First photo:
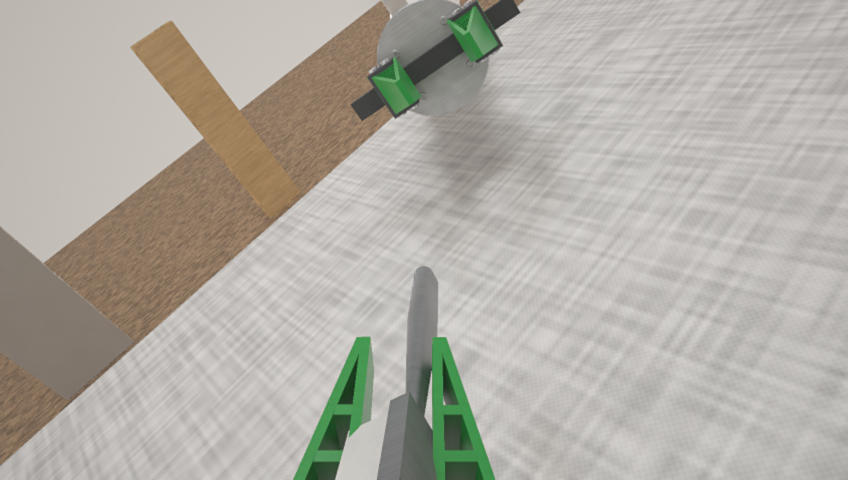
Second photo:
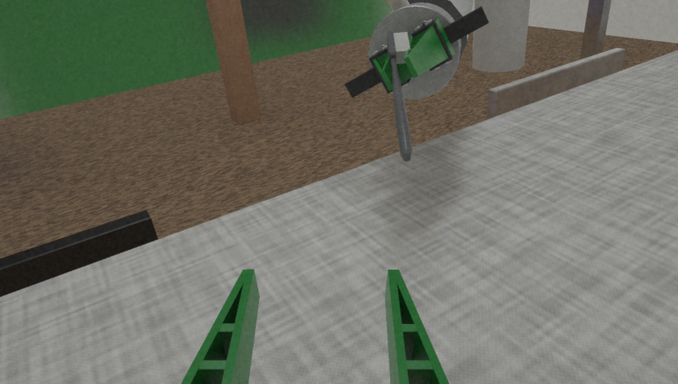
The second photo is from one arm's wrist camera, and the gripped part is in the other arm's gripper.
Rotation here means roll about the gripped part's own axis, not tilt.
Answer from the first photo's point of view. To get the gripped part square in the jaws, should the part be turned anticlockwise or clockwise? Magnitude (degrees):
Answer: clockwise, 28°
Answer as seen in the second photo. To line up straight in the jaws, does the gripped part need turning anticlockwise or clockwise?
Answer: anticlockwise
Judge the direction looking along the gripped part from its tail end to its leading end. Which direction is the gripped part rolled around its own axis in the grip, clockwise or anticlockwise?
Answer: anticlockwise
